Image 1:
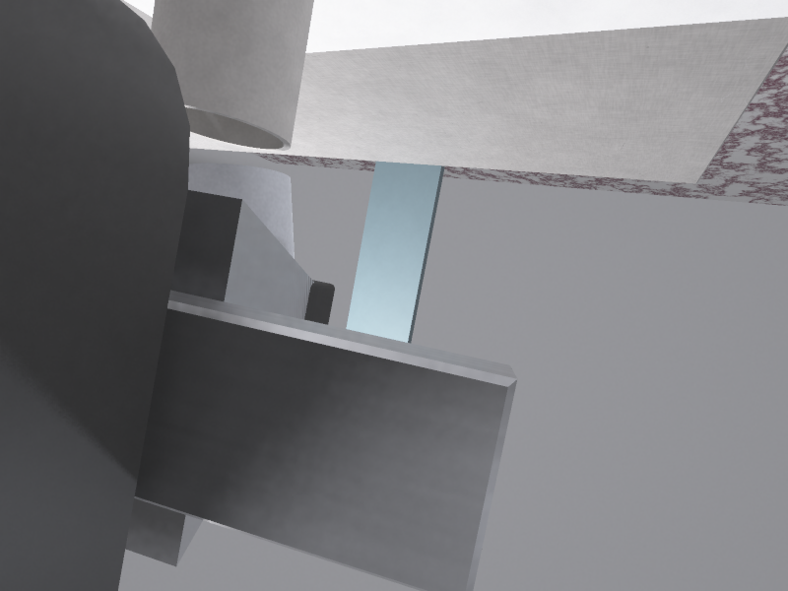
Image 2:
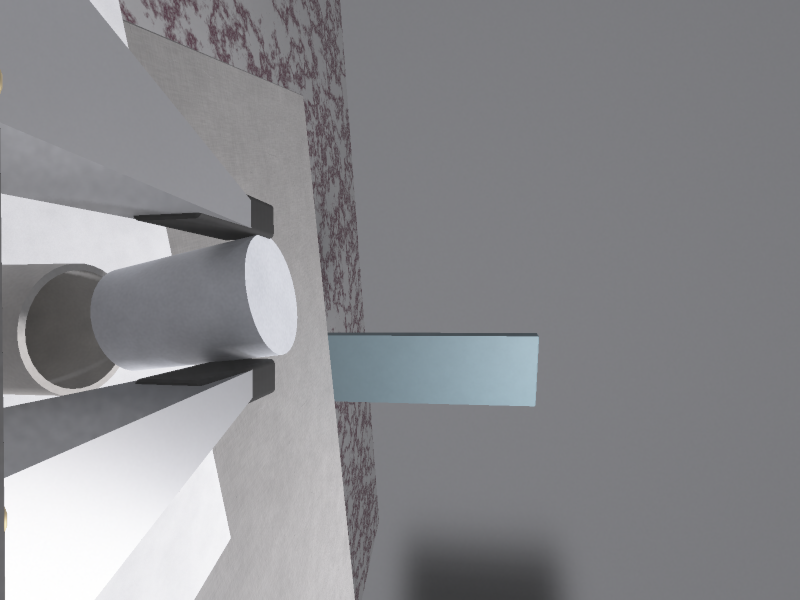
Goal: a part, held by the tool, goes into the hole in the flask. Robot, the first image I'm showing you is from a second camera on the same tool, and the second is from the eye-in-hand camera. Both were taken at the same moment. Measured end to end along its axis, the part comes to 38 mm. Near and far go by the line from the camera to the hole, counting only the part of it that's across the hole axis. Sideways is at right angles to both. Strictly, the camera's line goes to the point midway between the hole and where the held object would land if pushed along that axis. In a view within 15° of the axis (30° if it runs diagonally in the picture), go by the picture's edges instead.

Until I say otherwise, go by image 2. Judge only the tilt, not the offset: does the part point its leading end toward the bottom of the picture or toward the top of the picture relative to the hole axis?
down

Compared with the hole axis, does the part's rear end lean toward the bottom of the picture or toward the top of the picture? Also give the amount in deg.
up, 9.3 degrees

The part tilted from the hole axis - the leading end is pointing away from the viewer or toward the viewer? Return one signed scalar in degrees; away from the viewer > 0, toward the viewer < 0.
-0.9

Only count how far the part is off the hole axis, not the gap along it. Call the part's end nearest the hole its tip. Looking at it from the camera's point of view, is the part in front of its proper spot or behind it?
behind
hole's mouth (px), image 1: (220, 129)
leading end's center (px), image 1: (235, 175)
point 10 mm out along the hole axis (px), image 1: (214, 172)
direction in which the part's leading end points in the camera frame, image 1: [0.02, -1.00, -0.08]
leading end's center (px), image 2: (132, 319)
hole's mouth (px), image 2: (82, 329)
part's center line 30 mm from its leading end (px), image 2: (242, 300)
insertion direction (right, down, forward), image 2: [-0.99, 0.01, 0.13]
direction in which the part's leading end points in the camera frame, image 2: [-0.98, 0.17, 0.11]
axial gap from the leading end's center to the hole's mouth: 9.0 mm
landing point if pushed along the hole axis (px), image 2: (101, 319)
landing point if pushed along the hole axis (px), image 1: (241, 138)

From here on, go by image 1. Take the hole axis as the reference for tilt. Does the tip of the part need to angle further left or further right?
Further right

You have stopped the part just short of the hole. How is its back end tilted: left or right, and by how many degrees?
Right, 8.5°

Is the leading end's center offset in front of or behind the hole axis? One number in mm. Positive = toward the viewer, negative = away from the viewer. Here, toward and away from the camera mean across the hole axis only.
-3.6
